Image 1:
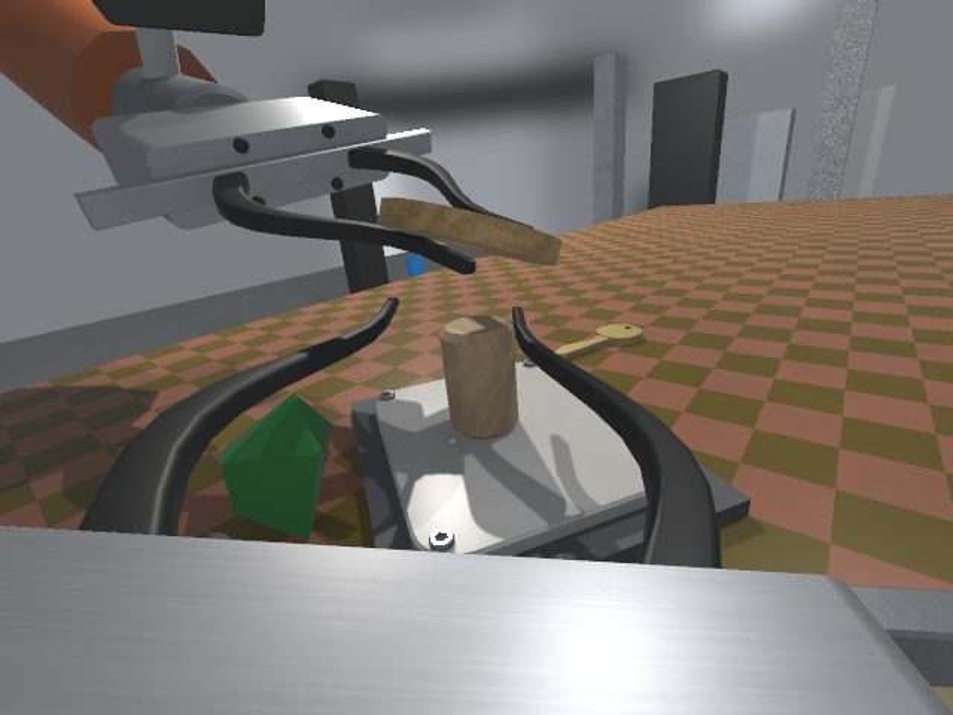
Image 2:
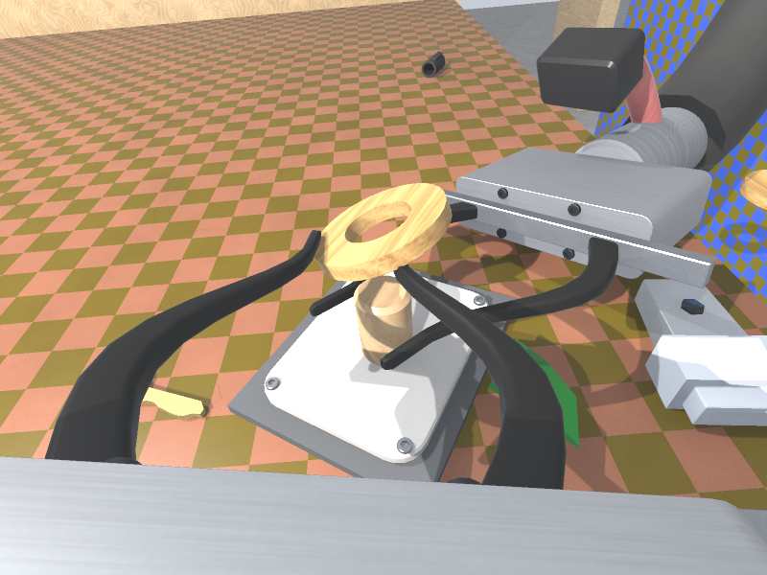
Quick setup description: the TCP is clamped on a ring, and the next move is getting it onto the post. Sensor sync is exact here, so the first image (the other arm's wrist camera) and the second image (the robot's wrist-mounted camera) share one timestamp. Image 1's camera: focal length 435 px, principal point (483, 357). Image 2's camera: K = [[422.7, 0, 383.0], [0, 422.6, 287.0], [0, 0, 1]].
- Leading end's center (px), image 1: (467, 246)
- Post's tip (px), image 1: (475, 324)
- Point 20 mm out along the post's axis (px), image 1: (467, 249)
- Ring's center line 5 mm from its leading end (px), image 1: (472, 225)
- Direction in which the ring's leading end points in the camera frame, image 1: [-0.22, 0.96, 0.20]
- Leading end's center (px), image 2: (384, 236)
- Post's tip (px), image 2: (382, 290)
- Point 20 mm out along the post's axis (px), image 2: (377, 244)
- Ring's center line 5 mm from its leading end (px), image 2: (378, 223)
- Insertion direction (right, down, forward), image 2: [0.07, 0.73, 0.67]
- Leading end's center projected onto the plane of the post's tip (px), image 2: (388, 285)
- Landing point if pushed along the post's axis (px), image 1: (476, 327)
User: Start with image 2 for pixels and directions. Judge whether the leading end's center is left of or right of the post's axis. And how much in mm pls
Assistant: Right, 2.5 mm
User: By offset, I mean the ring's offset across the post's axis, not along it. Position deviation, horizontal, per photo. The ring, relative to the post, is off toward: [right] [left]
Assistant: Right
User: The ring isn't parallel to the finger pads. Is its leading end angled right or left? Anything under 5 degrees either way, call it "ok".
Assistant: Right
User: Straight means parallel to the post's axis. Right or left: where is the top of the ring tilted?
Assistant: left
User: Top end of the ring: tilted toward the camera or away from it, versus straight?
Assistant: Away
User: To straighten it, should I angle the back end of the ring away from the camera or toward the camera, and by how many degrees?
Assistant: Toward the camera, 8 degrees
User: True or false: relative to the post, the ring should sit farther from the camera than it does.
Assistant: False
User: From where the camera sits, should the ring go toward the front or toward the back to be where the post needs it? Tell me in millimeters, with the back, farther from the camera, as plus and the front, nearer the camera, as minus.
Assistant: -2.3 mm
